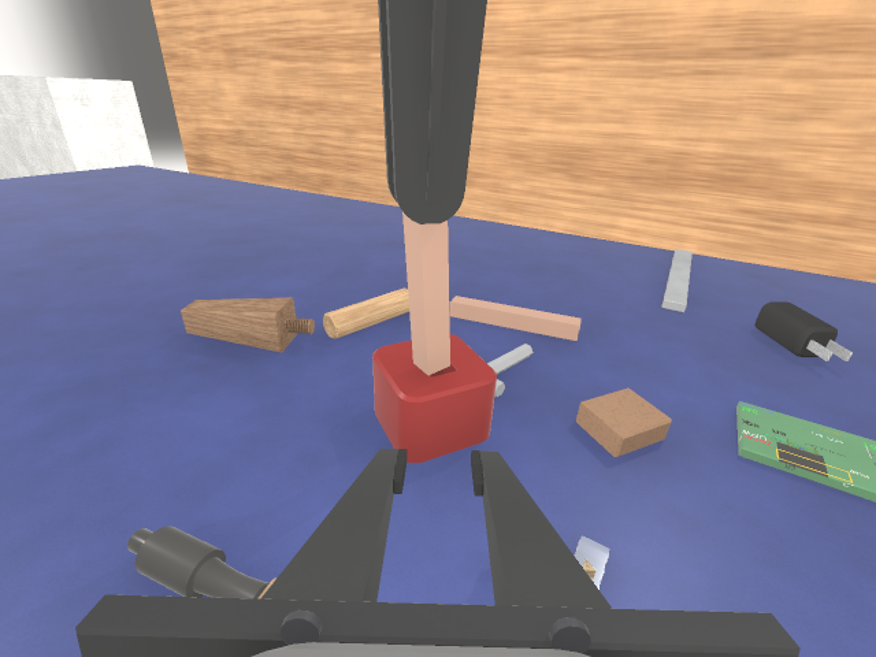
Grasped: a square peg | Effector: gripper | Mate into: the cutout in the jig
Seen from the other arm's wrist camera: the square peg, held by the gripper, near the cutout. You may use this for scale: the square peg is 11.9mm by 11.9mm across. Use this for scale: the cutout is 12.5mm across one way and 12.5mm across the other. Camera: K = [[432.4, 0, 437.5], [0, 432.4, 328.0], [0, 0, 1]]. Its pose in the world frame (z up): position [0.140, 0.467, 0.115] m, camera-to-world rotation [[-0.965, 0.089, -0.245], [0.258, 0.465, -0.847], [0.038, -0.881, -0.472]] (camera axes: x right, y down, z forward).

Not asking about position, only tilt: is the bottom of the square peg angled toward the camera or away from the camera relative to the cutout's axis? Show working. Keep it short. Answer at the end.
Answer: If it were straight, the square peg would be seen about 57° from end-on
It's seen about 55° from end-on
Its back end leans 57 - 55 = 2° toward the camera, so its bottom points away from the camera
Answer: away
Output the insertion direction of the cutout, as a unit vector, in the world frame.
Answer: [0.00, 0.00, -1.00]
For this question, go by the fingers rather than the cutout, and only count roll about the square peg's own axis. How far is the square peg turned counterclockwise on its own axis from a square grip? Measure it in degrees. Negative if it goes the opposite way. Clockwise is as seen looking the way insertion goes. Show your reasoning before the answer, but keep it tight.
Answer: Across its bottom, its midline runs from (421, 369) to (441, 360)
Square in the fingers, that would run from (419, 367) to (443, 363)
So it's rolled about 22° counterclockwise
Answer: +22
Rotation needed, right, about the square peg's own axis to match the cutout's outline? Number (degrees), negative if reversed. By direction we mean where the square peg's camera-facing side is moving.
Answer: -9
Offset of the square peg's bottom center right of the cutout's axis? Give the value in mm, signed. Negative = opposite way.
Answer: -3.1
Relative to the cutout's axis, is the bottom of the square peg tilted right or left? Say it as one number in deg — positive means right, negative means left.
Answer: +4
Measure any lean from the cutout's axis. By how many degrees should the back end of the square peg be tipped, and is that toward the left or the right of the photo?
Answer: 4°, toward the right.
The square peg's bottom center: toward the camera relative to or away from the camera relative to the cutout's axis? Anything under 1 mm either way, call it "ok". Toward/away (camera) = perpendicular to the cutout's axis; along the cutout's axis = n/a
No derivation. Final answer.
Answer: toward
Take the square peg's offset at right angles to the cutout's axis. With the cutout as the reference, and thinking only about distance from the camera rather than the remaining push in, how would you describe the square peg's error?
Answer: Closer to the camera than the target
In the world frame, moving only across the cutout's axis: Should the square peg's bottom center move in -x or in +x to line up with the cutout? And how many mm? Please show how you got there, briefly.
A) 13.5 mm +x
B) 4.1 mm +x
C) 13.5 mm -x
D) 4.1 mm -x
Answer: Move right ≈ 3.1 mm, along [-0.96, 0.27, 0.00]
Move away from the camera ≈ 4.1 mm, along [-0.27, -0.96, 0.00]
x: 3.1 × -0.96 + 4.1 × -0.27 = -4.1 mm
Answer: D
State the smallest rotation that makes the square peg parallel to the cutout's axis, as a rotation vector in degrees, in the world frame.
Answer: [1, -4, 0]
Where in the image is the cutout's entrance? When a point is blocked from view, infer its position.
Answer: (438, 365)
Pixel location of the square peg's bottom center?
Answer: (431, 365)
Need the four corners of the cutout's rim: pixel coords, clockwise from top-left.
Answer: (420, 361), (444, 356), (457, 369), (432, 376)
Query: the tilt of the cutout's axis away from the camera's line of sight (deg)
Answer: 57 degrees
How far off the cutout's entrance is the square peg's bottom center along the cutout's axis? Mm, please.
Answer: 2.9 mm
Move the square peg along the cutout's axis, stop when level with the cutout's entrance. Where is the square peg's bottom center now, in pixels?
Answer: (431, 370)
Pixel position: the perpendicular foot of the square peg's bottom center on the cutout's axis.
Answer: (438, 360)
